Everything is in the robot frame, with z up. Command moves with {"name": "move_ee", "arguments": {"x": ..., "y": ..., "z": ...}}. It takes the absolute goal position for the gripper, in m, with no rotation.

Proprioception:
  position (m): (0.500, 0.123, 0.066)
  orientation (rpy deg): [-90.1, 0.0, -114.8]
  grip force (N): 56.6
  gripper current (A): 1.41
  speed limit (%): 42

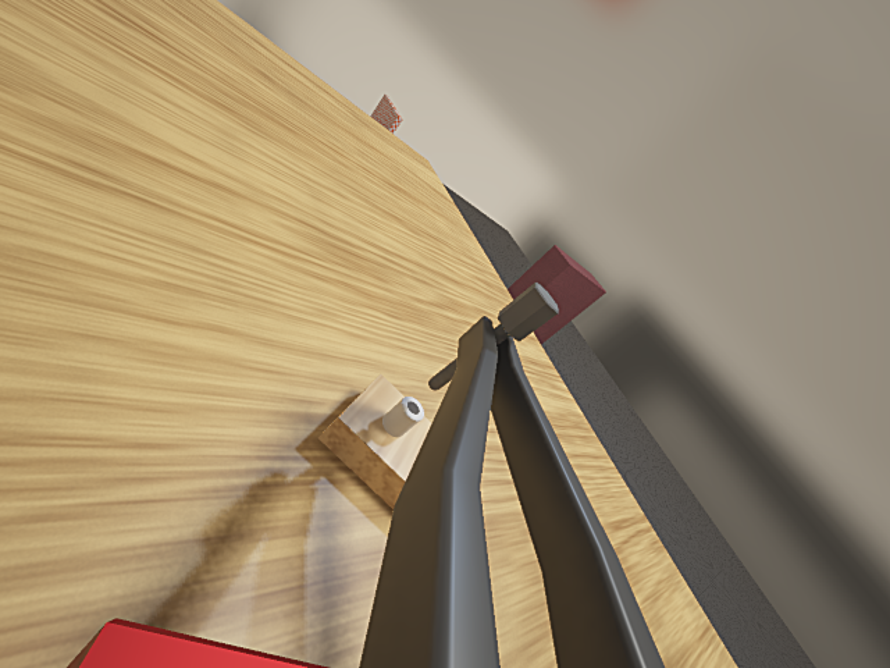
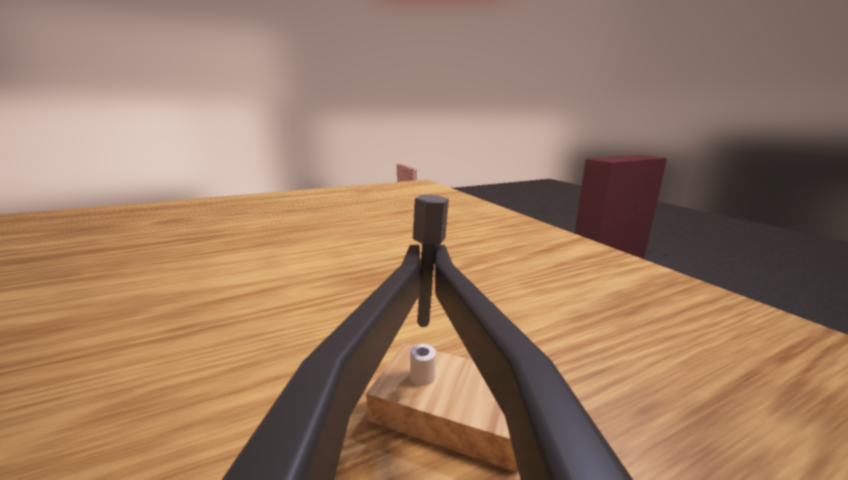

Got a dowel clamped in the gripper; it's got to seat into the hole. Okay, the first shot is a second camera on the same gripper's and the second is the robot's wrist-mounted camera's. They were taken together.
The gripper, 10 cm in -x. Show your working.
Now at (0.500, 0.123, 0.066)
Move by (-0.100, 0.000, 0.000)
x: 0.500 - 0.100 = 0.400
y: 0.123 + 0.000 = 0.123
z: 0.066 + 0.000 = 0.066
=> {"name": "move_ee", "arguments": {"x": 0.400, "y": 0.123, "z": 0.066}}

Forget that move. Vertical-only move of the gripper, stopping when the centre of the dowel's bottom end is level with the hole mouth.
{"name": "move_ee", "arguments": {"x": 0.500, "y": 0.123, "z": 0.055}}
